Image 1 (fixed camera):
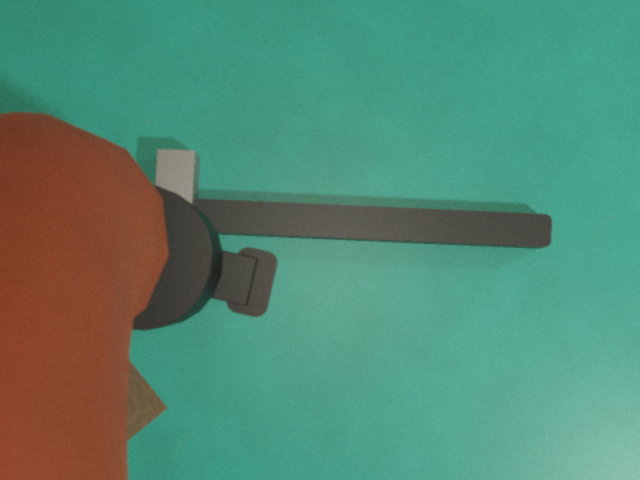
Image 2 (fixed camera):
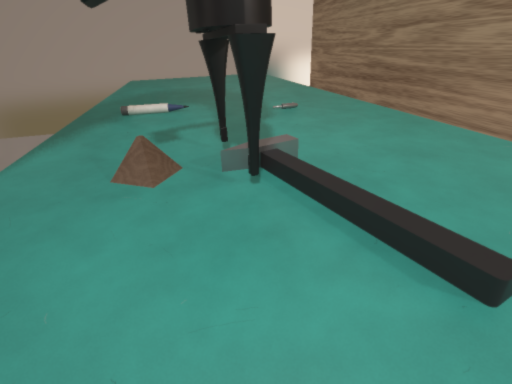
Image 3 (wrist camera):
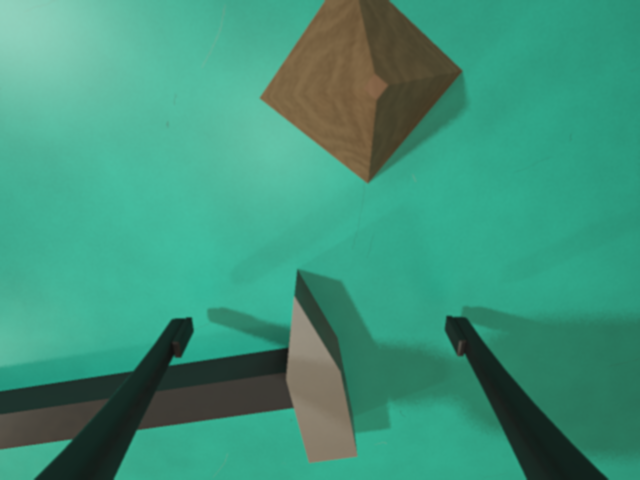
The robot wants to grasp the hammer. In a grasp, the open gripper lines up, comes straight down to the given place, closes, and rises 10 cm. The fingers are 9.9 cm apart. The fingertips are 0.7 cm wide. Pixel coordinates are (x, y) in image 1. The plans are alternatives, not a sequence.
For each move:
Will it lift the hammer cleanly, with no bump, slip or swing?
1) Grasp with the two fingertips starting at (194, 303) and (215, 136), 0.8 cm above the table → Yes
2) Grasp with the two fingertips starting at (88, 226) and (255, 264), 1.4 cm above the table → Yes
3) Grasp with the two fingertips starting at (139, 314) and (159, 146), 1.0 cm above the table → No
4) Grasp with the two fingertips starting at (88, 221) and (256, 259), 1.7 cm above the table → Yes
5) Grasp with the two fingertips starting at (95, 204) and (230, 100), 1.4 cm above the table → No
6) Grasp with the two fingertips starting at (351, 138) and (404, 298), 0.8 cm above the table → No
